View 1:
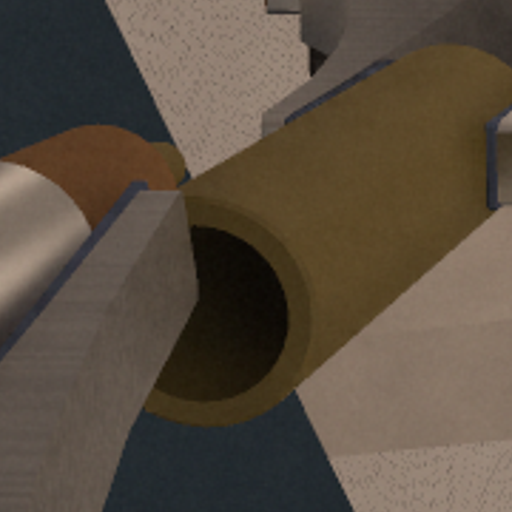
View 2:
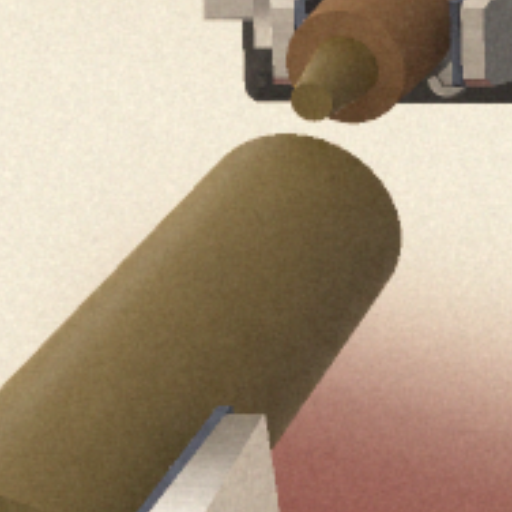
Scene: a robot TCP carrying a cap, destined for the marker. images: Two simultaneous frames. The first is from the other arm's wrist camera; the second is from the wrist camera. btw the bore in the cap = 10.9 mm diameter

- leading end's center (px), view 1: (198, 314)
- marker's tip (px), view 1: (161, 165)
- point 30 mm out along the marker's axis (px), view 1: (347, 56)
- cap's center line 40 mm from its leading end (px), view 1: (421, 154)
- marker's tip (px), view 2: (311, 102)
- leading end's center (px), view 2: (302, 225)
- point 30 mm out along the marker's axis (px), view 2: (131, 283)
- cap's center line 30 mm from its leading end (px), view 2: (128, 437)
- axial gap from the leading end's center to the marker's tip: 0.000 m
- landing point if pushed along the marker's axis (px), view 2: (303, 223)
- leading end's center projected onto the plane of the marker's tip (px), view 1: (196, 315)
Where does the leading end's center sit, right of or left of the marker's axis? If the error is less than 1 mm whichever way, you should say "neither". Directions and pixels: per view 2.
left
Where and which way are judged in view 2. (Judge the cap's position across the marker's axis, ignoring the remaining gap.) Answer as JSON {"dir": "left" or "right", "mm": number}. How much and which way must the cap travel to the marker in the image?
{"dir": "right", "mm": 2}
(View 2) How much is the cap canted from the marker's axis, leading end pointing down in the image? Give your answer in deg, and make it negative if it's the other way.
-1
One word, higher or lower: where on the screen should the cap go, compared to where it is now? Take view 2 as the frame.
higher
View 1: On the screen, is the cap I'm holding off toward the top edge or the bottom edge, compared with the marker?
bottom
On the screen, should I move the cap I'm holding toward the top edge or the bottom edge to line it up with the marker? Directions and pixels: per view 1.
top
